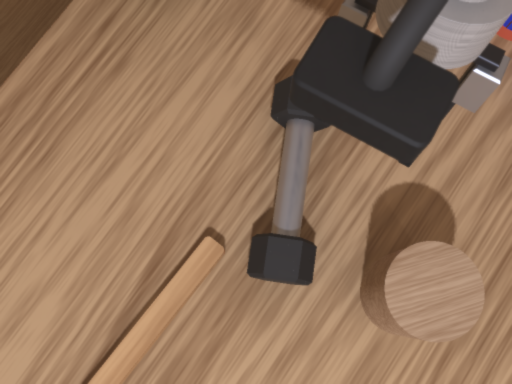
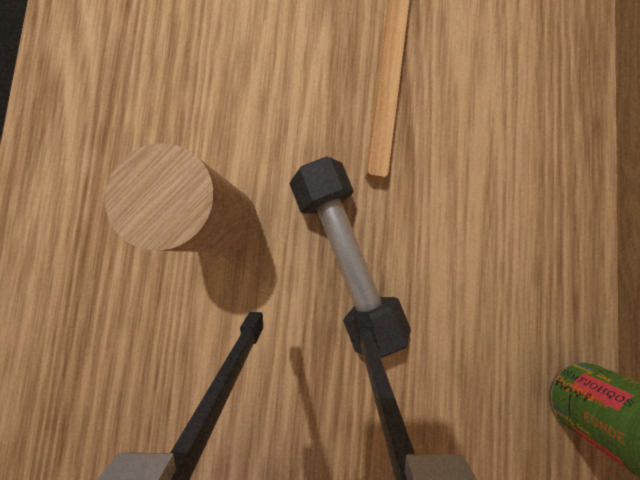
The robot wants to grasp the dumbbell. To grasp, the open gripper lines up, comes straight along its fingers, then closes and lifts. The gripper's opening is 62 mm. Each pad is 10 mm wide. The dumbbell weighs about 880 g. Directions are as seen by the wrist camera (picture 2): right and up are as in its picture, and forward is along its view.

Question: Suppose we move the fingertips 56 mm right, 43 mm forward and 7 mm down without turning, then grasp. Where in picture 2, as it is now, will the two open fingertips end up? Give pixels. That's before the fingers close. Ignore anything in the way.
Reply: [339, 310] and [410, 309]

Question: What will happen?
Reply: It slips out of the fingers as they lift.
